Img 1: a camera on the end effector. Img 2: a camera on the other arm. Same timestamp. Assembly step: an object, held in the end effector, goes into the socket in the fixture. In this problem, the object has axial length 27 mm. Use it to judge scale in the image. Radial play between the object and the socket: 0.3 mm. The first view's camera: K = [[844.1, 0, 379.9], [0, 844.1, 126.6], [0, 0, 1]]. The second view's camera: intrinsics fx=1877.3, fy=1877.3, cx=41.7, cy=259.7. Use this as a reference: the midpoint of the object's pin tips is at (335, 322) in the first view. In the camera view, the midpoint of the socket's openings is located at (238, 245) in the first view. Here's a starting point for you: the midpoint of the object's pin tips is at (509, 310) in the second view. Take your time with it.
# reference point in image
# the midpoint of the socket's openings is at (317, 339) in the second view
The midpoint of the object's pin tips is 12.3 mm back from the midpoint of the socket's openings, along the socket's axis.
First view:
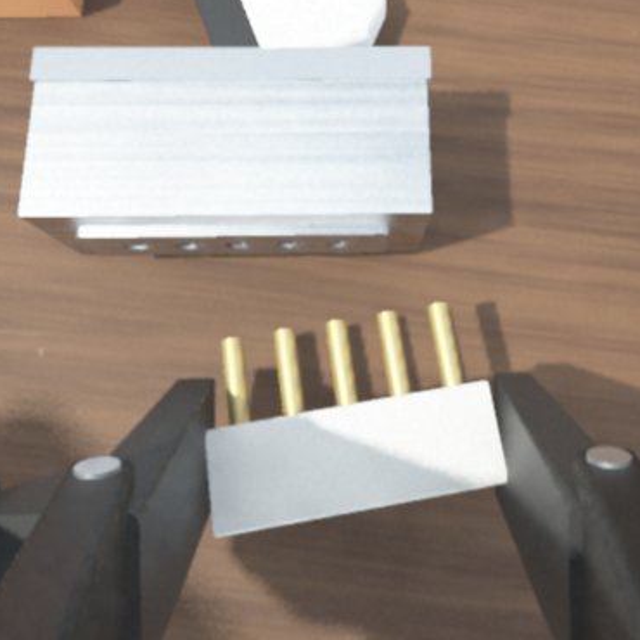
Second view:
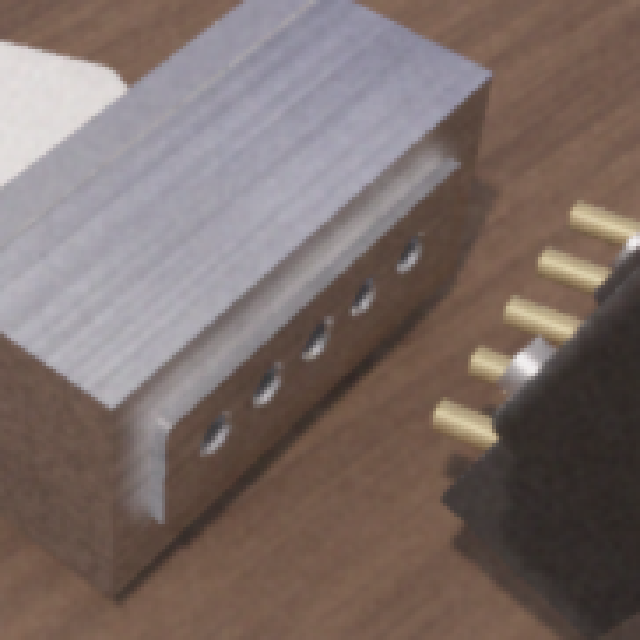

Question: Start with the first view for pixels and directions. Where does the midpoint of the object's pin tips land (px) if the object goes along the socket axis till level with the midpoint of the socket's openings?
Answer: (335, 243)
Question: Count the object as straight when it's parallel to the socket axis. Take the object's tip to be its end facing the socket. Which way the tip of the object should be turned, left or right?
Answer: It should be turned to the right.
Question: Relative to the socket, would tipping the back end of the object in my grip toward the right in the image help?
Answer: No
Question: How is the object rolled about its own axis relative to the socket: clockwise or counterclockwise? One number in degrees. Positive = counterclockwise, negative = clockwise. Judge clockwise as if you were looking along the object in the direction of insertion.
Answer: 0
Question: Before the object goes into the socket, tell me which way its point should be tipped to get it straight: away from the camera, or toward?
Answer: Toward
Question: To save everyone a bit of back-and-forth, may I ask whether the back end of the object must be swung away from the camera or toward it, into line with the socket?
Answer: Away
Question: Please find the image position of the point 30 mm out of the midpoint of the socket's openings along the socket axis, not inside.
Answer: (231, 447)
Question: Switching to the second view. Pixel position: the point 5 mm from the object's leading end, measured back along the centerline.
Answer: (556, 328)
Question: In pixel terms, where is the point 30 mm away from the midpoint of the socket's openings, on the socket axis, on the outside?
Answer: (579, 503)
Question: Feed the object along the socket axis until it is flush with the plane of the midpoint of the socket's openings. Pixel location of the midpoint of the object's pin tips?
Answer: (408, 251)
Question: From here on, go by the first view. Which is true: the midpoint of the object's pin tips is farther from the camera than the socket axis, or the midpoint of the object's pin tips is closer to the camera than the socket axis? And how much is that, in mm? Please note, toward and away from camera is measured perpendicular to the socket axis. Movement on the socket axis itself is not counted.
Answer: Closer, 1.7 mm
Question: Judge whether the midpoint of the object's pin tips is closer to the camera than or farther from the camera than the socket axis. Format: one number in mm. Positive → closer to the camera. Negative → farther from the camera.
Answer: 1.7
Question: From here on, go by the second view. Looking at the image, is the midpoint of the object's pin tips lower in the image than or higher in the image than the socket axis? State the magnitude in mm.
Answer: Higher, 12.4 mm
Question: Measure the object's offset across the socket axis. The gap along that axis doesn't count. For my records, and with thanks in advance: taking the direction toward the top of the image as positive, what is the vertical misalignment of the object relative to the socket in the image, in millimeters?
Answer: +12.4 mm
